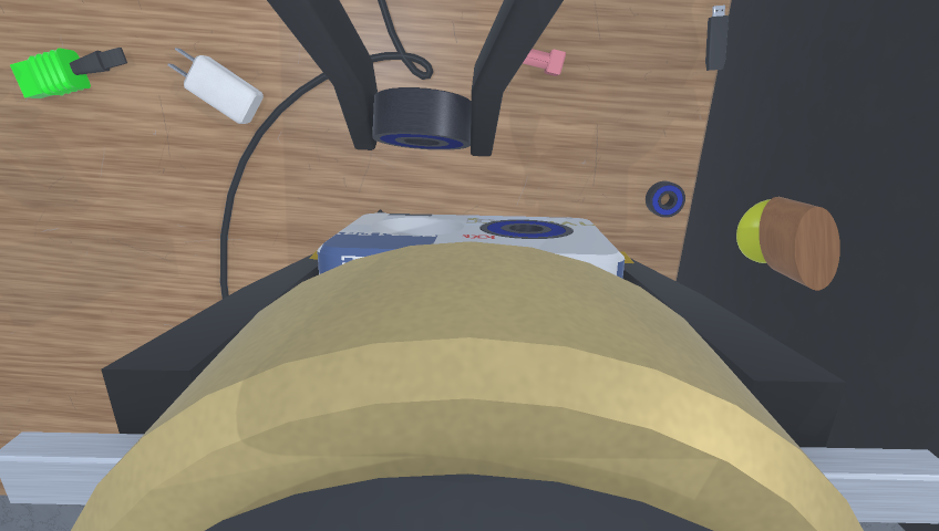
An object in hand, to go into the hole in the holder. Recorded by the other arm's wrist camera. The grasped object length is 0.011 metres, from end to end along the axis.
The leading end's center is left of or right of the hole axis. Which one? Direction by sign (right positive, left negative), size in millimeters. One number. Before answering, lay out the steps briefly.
Leading end at x=421, y=142, hole at x=417, y=225
Gap along the axis ≈ 24.0 mm
Pushed straight in, it lands at x=422, y=227
Its miss has a component of 4.9 px right
Scale that way ≈ 3.45 px/mm
Offset = 4.9 / 3.45 = 1.4 mm
Answer: 1.4
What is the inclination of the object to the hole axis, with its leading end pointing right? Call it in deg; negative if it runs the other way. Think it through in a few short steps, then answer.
Leading end at x=421, y=142
10 mm back along its center line: x=424, y=104
If it were straight, that would be at x=421, y=103
The difference has a component of 2.5 px right
At about 3.7 px/mm, that's 2.5 / 3.7 = 0.7 mm
Its tail end leans asin(0.7 / 10) = 4° that way, so its leading end points left
Answer: -4
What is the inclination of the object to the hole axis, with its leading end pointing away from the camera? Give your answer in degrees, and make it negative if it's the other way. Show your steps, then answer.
If it were straight, the object would be seen about 88° from end-on
It's seen about 99° from end-on
Its tail end leans 99 - 88 = 11° farther from the camera, so its leading end points closer to the camera
Answer: -11
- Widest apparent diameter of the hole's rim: 92 px
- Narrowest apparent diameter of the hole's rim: 19 px
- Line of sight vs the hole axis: 78 degrees
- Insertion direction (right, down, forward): [-0.01, 0.96, 0.28]
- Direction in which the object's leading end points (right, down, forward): [-0.06, 0.99, 0.09]
